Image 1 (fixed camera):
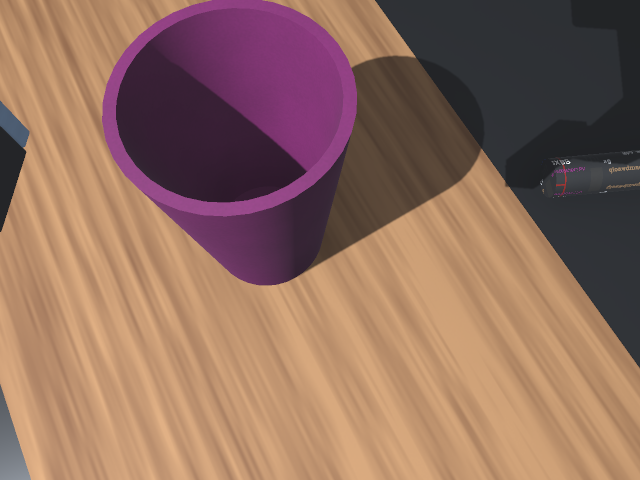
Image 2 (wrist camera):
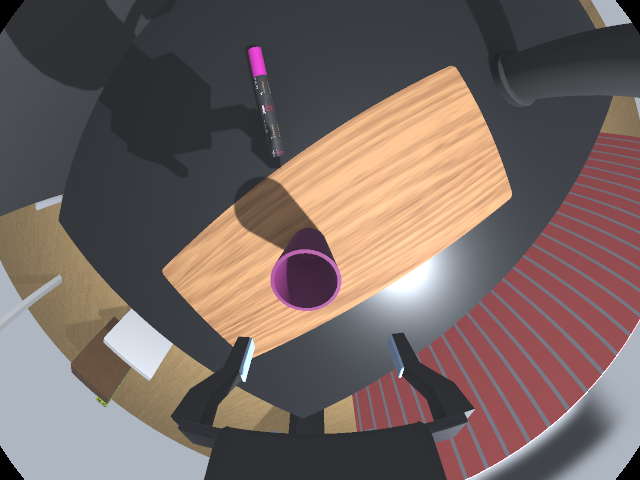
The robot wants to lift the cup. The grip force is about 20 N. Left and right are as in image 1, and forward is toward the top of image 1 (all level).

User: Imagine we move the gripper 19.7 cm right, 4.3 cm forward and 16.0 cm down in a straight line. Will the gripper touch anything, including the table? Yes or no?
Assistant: No
